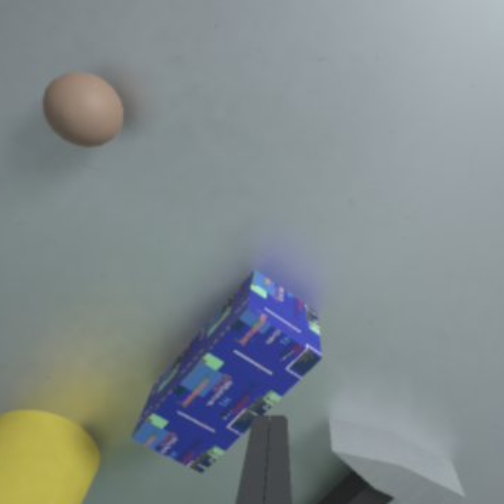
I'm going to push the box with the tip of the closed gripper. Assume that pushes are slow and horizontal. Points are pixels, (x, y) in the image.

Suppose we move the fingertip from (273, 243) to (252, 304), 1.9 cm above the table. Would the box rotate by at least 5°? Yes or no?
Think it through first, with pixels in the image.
In the image, it goes mostly down.
The center of mass is at (227, 373). Projected to the push's height, it's at (228, 369).
The push's line passes through the center of mass.
Pushing down, through the center of mass, slides it with almost no turn.
Answer: No
